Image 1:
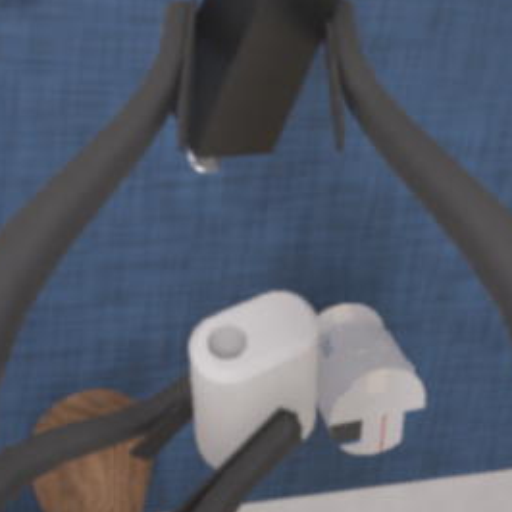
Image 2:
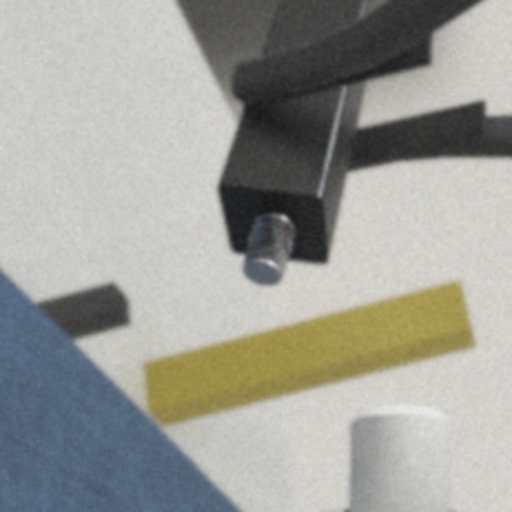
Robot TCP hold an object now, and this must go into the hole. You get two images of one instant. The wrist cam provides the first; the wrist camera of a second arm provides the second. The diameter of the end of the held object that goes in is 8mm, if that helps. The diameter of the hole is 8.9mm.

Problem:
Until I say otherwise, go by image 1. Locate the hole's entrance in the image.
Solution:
(227, 342)
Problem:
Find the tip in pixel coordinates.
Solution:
(203, 160)
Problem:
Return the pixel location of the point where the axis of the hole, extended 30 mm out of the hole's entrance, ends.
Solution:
(222, 245)
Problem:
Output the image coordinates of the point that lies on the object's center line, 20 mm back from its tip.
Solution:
(231, 94)
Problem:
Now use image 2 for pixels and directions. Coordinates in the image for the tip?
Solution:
(262, 274)
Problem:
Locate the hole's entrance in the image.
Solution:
(401, 413)
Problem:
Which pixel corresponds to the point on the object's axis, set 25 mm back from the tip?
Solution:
(288, 174)
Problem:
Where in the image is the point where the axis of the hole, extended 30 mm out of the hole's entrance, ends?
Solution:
(402, 251)
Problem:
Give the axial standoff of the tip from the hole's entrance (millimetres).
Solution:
28
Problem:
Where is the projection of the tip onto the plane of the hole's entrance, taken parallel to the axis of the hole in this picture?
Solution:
(257, 420)
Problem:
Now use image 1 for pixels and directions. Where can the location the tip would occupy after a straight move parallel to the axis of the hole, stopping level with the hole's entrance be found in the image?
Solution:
(208, 246)
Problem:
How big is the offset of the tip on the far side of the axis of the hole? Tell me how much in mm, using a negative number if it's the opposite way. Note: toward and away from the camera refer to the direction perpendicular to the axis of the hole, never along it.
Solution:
+27
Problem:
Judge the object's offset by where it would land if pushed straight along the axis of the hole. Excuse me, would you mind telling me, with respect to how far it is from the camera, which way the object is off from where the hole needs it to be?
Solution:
Too far from the camera
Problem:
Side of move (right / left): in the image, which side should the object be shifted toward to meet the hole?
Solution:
Right
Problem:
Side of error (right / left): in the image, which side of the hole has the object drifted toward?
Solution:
Left
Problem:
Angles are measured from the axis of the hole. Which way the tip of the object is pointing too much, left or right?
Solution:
It points too much to the left.
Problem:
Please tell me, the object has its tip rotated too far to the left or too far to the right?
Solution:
Too far to the left.
